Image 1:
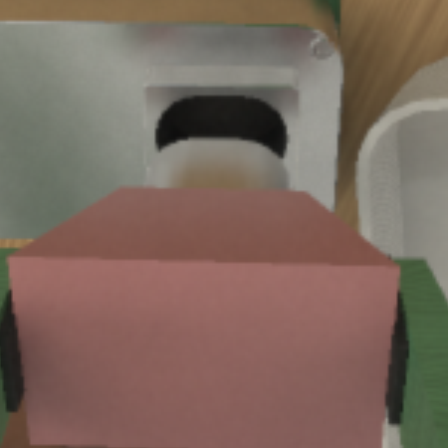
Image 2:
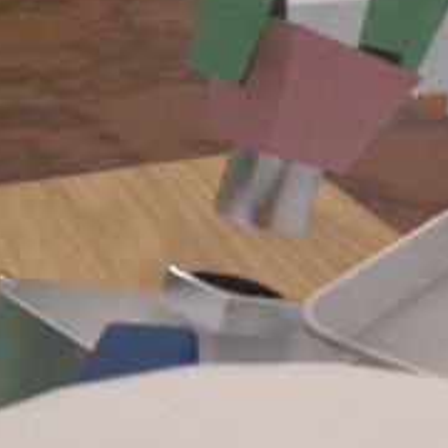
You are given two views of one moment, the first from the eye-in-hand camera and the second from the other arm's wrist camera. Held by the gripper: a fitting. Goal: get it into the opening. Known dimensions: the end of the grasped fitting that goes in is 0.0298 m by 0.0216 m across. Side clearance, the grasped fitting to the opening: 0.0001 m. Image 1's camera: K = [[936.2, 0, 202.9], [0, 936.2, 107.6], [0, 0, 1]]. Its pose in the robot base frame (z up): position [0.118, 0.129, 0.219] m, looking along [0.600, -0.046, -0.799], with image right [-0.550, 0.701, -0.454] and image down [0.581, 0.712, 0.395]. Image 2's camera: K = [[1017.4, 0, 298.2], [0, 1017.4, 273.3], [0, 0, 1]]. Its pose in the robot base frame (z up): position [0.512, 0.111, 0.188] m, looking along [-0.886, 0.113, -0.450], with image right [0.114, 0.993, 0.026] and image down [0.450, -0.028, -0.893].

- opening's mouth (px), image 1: (221, 139)
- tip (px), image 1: (217, 182)
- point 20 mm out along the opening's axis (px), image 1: (217, 184)
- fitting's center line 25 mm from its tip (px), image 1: (211, 251)
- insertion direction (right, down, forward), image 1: [0.06, -0.44, 0.90]
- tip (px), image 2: (257, 223)
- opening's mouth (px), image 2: (238, 285)
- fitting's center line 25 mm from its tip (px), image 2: (284, 140)
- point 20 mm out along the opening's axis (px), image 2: (258, 220)
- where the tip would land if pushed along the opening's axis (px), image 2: (238, 285)
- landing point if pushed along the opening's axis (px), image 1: (221, 139)
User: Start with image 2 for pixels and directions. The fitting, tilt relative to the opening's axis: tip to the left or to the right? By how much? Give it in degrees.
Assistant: 0°
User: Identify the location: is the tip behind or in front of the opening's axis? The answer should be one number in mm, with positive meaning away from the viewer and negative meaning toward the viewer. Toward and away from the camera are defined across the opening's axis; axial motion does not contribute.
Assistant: 0.0
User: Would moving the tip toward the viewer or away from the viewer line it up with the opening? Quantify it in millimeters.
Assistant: 0.0 mm
